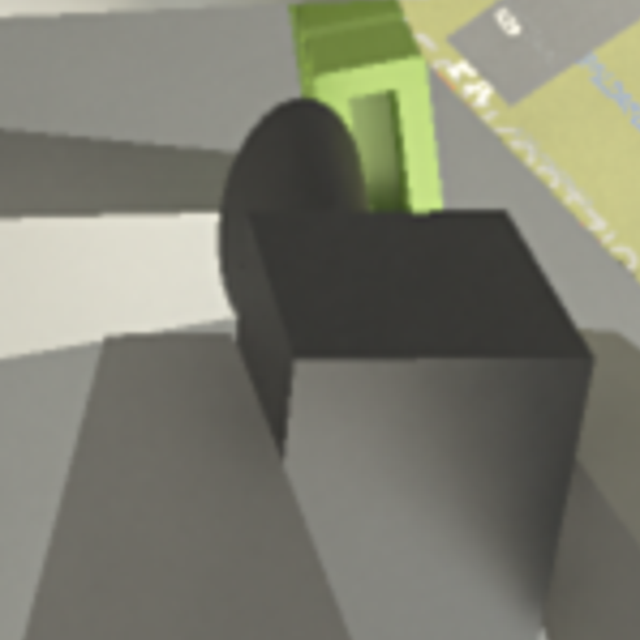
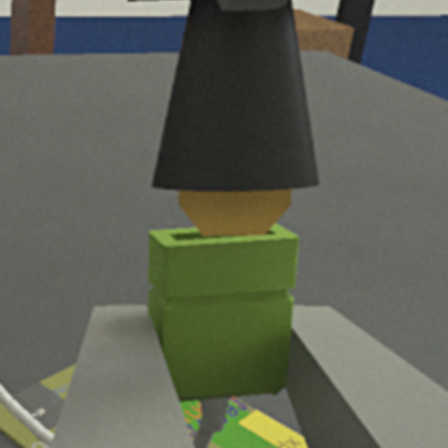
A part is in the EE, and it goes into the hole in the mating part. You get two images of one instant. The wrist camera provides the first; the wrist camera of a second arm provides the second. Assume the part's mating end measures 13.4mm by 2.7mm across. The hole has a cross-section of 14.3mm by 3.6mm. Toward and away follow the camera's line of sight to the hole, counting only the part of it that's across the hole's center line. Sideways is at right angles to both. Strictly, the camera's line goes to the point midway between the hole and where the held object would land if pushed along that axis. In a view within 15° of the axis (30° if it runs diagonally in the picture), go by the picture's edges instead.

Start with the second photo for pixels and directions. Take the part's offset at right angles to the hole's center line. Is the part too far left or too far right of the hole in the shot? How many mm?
Right, 1.3 mm

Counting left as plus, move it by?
1.3 mm

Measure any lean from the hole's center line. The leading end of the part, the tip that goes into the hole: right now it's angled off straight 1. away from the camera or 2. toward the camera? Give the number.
2

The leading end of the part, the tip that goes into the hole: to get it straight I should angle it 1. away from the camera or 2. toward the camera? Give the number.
1

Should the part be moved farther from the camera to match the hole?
Yes
